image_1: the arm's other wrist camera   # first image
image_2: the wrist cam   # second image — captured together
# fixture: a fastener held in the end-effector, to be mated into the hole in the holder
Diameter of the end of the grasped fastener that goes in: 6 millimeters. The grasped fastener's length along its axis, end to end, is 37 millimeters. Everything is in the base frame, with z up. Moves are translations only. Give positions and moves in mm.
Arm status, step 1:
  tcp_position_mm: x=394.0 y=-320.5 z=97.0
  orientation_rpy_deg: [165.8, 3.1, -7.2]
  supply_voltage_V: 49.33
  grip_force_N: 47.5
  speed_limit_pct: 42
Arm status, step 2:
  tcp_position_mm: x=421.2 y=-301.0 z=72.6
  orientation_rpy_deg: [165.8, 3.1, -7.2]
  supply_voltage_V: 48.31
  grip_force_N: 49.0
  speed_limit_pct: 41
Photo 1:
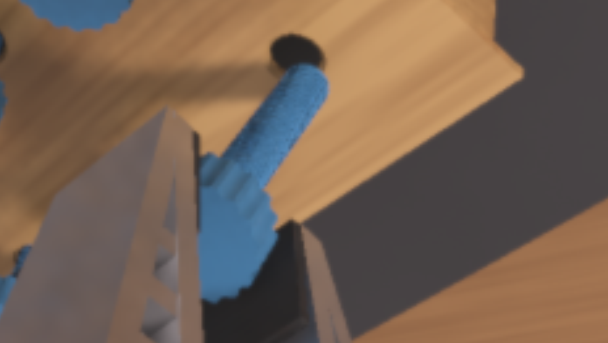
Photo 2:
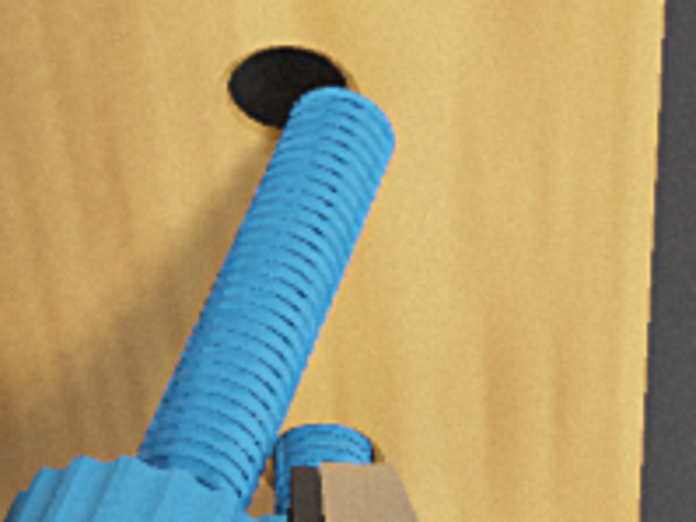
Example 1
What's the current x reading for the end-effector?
421.2 mm

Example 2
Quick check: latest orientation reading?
[165.8, 3.1, -7.2]

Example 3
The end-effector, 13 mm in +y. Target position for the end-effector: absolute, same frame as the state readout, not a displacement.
x=421.2 y=-288.0 z=72.6

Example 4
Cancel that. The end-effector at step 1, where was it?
x=394.0 y=-320.5 z=97.0

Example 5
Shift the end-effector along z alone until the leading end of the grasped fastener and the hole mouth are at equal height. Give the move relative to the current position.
x=0.0 y=0.0 z=-1.7
